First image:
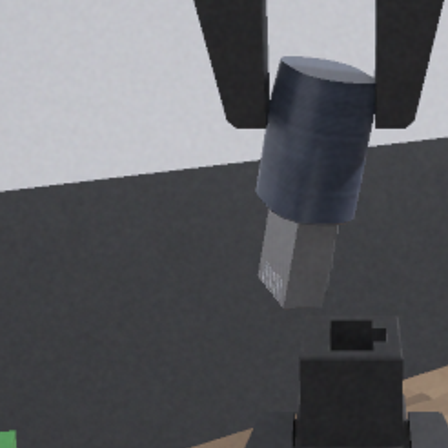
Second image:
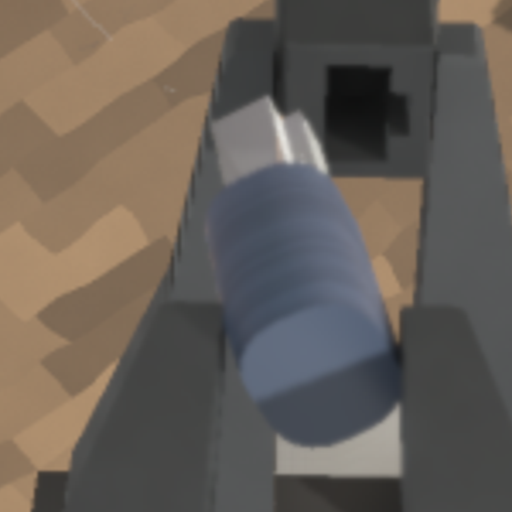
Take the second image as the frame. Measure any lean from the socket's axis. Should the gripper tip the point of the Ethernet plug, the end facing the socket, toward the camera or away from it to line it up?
Away from it
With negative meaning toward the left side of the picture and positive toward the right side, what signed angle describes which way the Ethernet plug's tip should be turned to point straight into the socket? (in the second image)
+11°
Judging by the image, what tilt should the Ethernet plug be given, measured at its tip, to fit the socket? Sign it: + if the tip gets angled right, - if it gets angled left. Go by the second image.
11°
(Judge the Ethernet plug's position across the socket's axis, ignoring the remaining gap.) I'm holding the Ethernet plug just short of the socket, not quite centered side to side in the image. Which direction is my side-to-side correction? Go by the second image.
Rightward.
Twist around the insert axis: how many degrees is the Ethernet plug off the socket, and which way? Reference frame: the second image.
25°, counterclockwise
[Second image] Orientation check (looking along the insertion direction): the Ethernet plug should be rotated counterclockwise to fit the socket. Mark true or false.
False
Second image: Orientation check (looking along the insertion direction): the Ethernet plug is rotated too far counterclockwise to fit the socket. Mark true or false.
True
